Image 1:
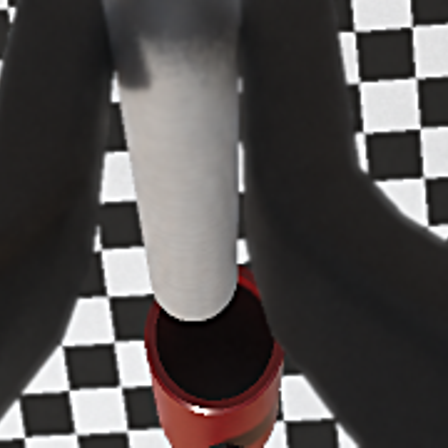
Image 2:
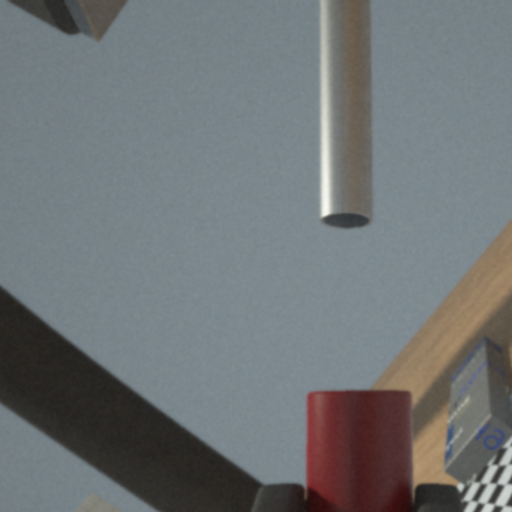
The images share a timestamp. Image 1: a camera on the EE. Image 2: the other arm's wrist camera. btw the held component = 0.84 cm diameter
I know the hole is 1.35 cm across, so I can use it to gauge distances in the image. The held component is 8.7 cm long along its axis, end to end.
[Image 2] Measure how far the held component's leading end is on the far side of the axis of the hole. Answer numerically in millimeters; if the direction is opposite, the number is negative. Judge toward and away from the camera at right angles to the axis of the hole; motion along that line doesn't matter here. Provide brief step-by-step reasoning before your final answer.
Image 2: tip at [346, 220], hole at [359, 391]
Image 1: tip at [193, 273], hole at [215, 332]
Let g be the gap along the axis, d the offset away from image 2's camera, and s the offset to the right in image 2
s ≈ -1.8 mm
In image 2 it looks 27.2 mm out along the axis: 1.0 g - 0.03 d = 27.2
In image 1 it looks -1.8 mm across the axis (right is positive): -0.99 d + 0.17 s = -1.8
Solving: g = 27.2 mm, d = 1.5 mm
So: 1.5
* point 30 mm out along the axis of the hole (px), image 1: [211, 246]
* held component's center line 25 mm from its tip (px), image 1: [186, 177]
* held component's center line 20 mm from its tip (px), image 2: [346, 102]
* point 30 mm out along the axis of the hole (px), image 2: [358, 201]
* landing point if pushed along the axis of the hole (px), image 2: [347, 392]
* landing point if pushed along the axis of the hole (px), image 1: [199, 349]
